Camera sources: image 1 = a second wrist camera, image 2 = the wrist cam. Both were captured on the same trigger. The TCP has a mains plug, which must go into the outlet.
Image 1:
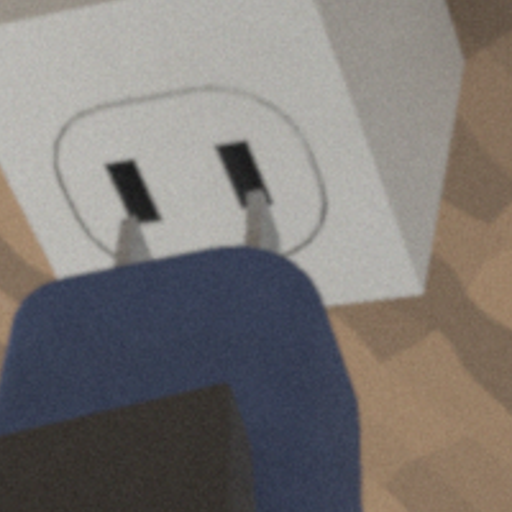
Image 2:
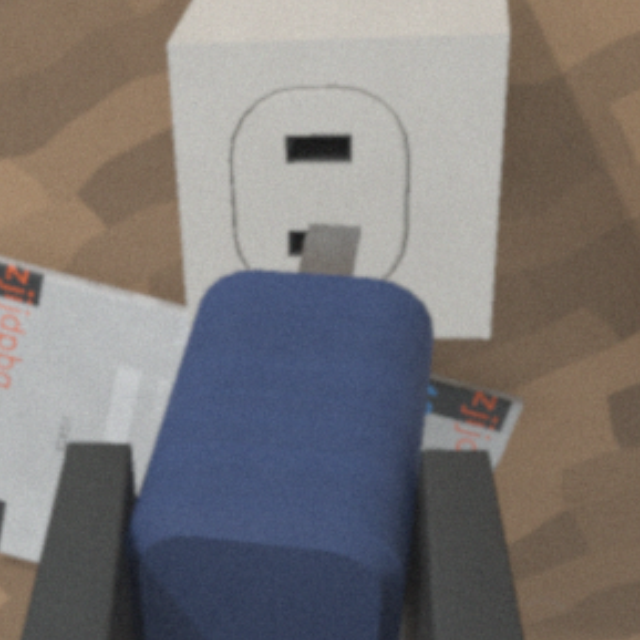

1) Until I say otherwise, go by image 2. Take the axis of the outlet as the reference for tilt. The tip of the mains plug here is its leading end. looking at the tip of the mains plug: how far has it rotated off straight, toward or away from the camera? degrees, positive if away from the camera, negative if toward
-9.8°
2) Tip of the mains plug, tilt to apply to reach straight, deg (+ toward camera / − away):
-9.8°
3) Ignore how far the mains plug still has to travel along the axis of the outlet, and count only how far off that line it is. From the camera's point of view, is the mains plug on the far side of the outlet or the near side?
The far side
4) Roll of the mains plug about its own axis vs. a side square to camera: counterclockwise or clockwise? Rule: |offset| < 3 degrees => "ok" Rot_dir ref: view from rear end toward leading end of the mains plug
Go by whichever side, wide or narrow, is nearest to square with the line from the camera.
Counterclockwise
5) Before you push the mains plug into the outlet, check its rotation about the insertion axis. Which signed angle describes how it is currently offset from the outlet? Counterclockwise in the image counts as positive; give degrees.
-3.3°
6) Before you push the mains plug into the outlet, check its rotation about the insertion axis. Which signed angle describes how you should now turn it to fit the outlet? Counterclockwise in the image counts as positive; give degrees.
+3.3°
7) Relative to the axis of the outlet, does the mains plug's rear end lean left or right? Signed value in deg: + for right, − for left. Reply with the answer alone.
-0.8
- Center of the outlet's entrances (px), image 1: (188, 184)
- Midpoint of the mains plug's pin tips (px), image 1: (200, 226)
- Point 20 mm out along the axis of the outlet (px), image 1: (138, 313)
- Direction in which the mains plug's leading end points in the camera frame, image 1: [0.07, -0.58, 0.81]
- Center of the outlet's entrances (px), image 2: (319, 196)
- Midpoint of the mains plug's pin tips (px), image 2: (333, 272)
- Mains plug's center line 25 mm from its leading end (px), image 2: (306, 399)
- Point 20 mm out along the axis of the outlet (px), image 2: (305, 261)
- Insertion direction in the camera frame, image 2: [0.17, -0.59, 0.79]
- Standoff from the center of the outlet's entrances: 11.4 mm
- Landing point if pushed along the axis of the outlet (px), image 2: (340, 235)
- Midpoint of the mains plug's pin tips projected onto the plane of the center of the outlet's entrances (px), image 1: (226, 156)
